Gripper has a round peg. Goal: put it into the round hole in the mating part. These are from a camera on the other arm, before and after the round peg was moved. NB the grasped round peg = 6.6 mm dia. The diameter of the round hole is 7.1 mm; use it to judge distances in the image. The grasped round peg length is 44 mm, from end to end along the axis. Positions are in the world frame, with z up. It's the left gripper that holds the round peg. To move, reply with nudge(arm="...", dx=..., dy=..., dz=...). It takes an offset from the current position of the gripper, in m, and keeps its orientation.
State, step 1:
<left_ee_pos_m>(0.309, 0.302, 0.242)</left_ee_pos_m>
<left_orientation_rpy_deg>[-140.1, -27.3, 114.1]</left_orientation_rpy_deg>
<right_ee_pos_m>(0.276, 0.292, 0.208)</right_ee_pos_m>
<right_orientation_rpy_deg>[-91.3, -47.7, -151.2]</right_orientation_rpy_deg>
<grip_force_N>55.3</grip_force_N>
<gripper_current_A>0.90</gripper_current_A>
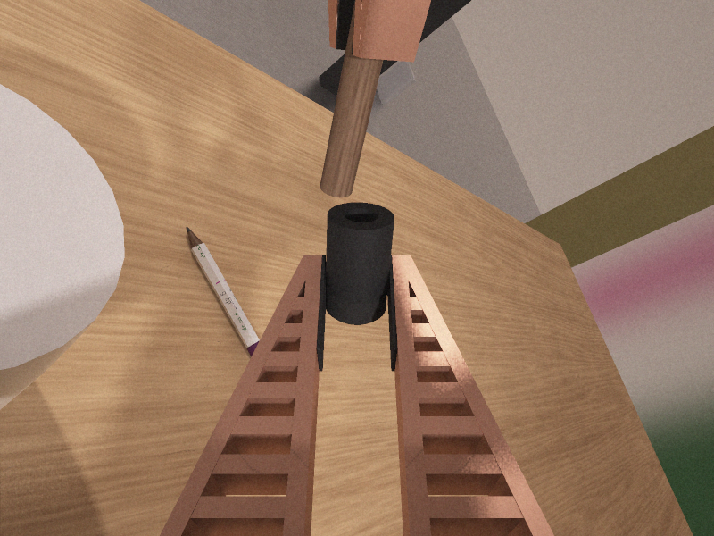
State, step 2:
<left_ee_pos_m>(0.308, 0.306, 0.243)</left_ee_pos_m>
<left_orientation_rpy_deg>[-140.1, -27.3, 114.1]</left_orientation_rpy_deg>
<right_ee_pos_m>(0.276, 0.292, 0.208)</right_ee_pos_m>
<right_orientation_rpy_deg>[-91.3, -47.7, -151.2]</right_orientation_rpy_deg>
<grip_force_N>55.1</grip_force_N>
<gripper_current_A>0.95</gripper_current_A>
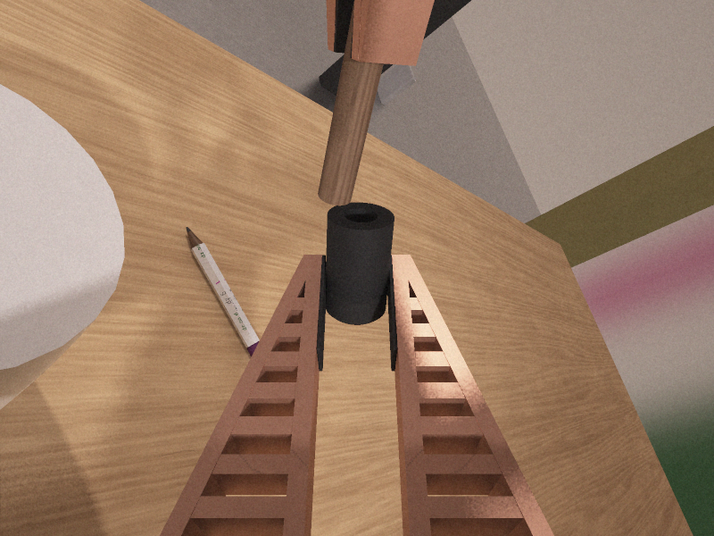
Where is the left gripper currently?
(0.308, 0.306, 0.243)
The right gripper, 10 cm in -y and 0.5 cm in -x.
nudge(arm="right", dx=-0.005, dy=-0.100, dz=0.000)
